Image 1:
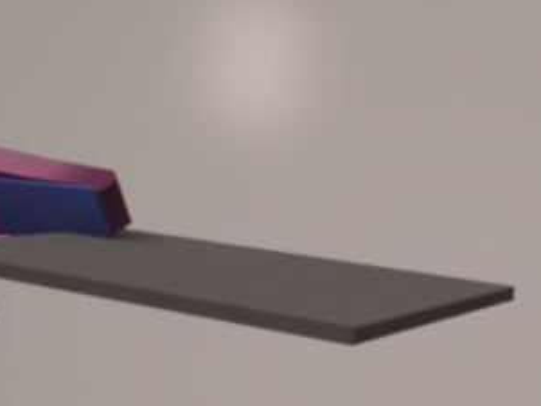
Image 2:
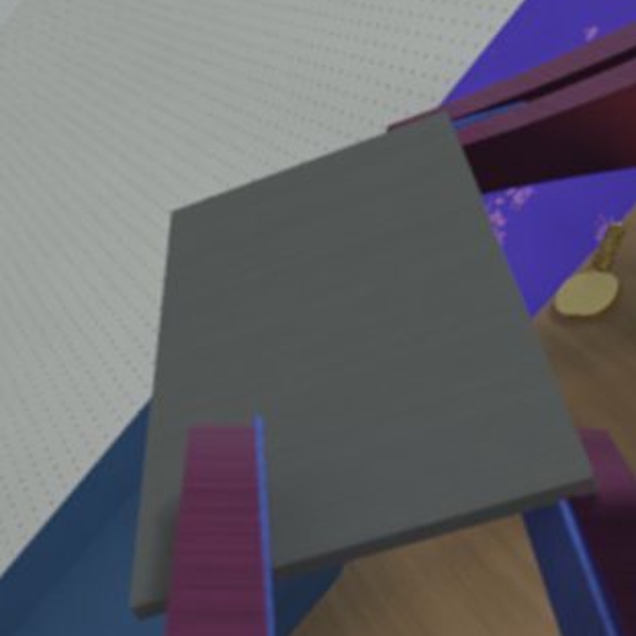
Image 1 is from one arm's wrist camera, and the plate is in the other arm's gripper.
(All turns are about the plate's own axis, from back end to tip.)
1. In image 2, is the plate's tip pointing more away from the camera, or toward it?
away
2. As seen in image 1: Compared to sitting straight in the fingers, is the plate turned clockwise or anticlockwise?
clockwise
